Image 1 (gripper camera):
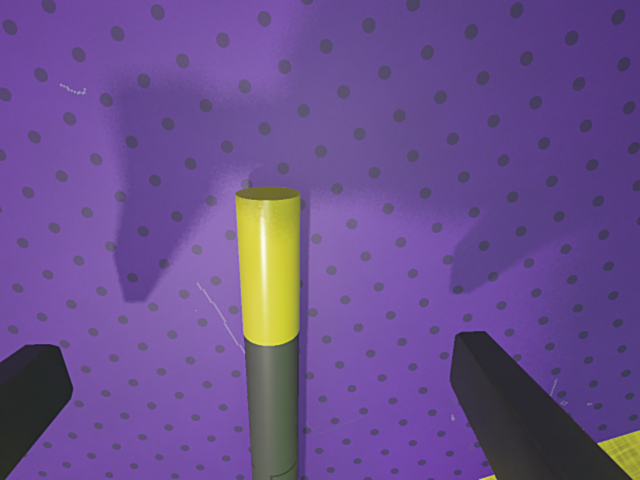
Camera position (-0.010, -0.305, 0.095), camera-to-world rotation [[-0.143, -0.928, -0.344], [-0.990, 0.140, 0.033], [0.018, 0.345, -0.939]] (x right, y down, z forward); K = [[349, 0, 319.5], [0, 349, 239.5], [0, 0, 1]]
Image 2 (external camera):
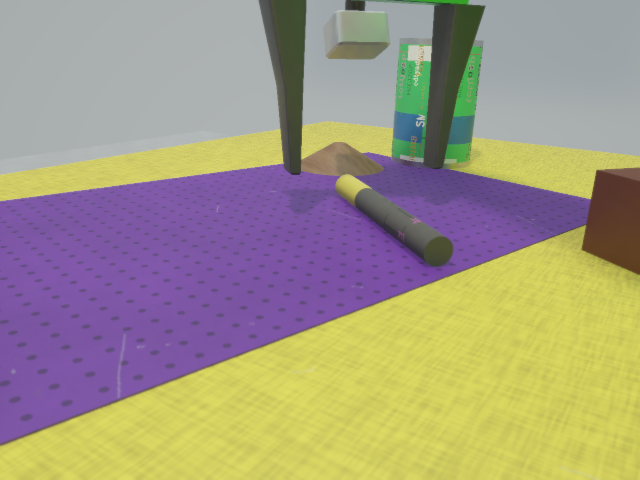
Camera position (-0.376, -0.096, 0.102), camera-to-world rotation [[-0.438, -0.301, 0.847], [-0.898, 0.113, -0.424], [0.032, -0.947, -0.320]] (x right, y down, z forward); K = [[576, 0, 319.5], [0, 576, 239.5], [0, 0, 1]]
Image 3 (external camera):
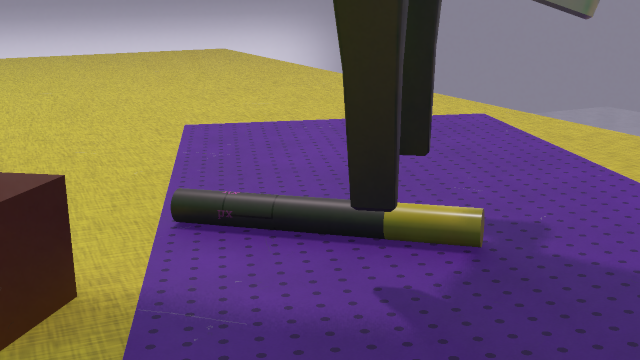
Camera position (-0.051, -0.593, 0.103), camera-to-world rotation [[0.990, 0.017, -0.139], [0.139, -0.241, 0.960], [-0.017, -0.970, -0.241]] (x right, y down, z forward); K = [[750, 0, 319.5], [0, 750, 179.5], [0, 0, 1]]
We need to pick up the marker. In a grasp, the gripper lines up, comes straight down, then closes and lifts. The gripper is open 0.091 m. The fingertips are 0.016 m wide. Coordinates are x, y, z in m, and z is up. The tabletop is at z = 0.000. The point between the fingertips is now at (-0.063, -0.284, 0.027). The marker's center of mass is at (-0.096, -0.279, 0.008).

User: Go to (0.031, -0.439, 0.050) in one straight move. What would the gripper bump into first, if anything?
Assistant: The can
